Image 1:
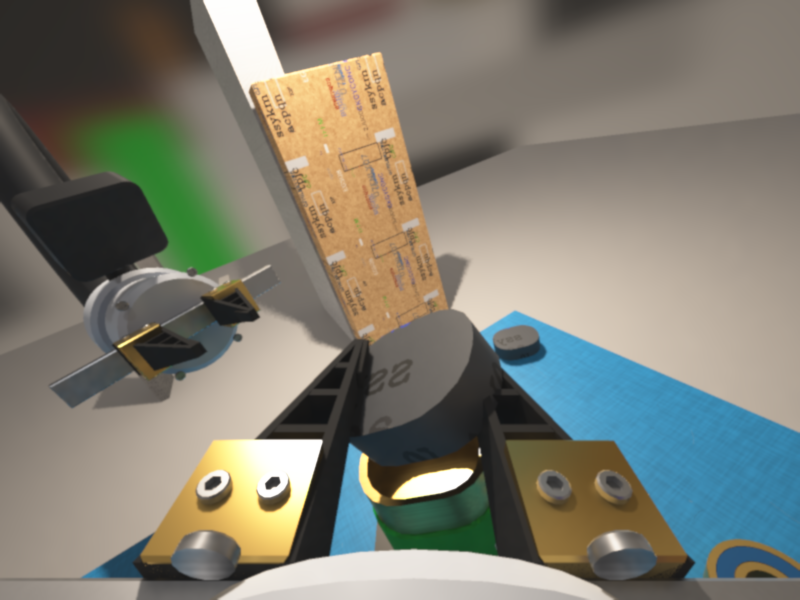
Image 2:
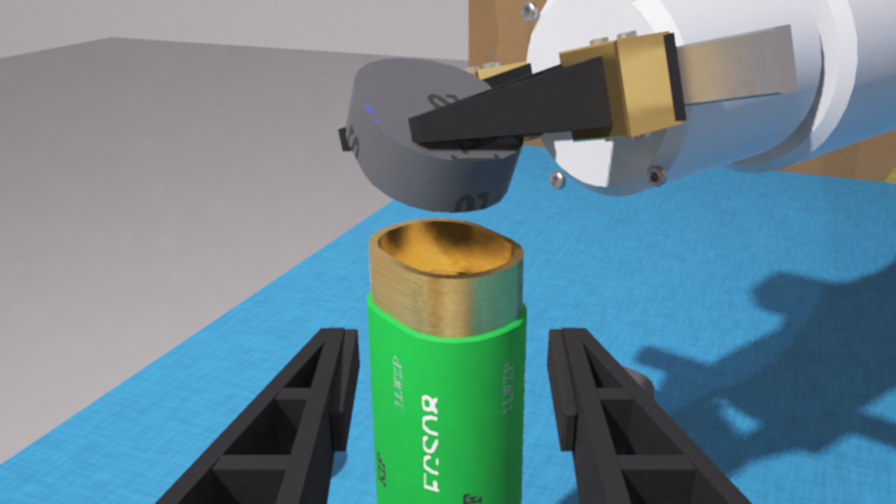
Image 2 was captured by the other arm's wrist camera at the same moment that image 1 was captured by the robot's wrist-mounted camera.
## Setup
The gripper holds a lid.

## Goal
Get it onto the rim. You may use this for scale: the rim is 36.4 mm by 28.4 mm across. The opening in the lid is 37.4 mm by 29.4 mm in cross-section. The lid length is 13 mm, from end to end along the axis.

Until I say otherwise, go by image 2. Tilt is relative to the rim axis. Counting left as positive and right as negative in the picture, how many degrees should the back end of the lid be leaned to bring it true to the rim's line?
13°
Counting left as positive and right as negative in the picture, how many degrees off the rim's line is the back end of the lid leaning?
-13°
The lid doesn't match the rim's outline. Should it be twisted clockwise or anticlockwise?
anticlockwise
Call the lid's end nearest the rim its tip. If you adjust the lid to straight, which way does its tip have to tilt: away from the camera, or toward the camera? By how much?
Toward the camera, 16 degrees
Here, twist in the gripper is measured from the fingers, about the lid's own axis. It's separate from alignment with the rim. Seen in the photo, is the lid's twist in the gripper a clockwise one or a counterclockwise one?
It's a clockwise twist.
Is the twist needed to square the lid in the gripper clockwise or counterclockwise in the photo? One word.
counterclockwise
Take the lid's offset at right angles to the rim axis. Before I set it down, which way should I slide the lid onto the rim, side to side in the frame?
Right
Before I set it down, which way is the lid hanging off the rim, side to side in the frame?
Left
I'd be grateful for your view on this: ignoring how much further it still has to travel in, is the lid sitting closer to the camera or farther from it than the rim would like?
farther
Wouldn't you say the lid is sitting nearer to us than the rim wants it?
No
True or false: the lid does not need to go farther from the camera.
True
